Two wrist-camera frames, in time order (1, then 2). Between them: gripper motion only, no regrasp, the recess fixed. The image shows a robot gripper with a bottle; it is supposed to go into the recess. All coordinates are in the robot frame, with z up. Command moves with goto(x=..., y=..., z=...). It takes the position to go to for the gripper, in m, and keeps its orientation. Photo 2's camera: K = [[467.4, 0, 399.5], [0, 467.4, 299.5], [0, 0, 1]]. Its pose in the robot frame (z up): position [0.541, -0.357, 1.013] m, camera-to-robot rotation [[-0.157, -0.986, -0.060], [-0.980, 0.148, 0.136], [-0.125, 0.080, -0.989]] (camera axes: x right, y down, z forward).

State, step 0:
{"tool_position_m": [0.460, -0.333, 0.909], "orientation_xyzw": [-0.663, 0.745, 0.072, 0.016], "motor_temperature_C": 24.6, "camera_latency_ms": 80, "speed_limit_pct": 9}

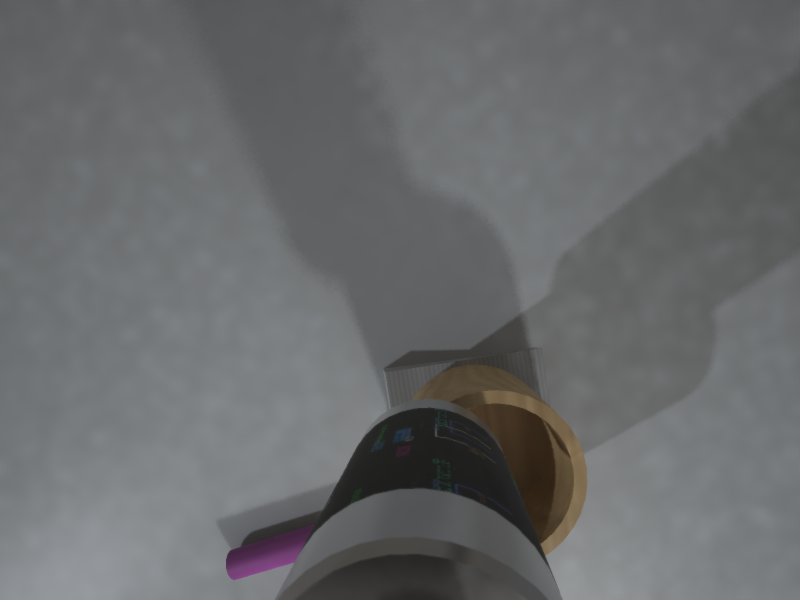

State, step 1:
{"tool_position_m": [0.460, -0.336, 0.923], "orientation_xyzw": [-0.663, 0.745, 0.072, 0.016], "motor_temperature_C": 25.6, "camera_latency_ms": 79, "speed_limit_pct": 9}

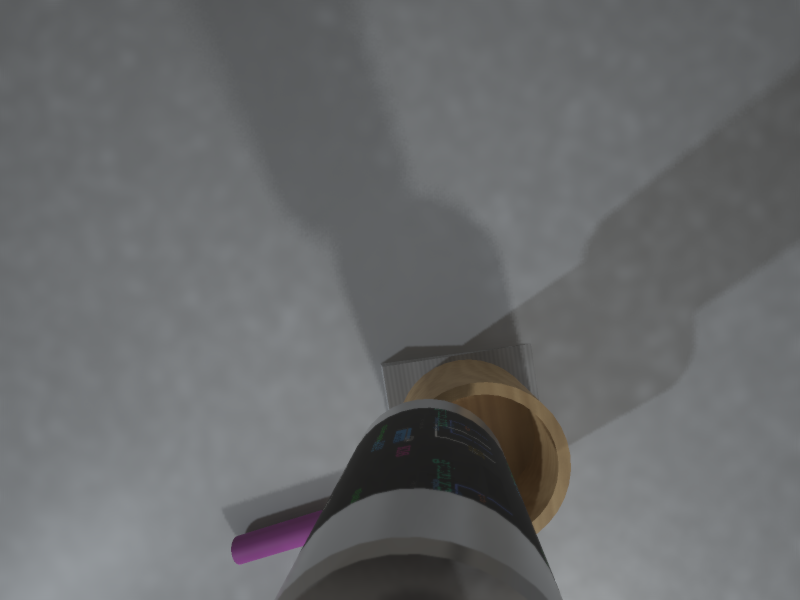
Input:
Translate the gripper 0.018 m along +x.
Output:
goto(x=0.478, y=-0.336, z=0.923)
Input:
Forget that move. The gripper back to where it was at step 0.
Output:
goto(x=0.460, y=-0.333, z=0.909)
